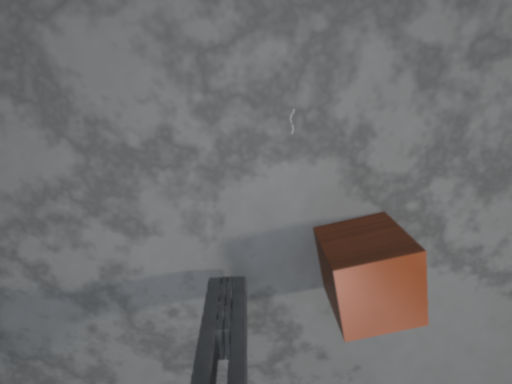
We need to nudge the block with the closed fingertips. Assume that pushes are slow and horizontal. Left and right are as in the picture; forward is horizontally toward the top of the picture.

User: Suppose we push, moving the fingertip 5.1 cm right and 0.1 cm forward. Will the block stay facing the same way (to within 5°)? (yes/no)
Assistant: no

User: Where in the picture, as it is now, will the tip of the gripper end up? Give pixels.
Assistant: [344, 283]
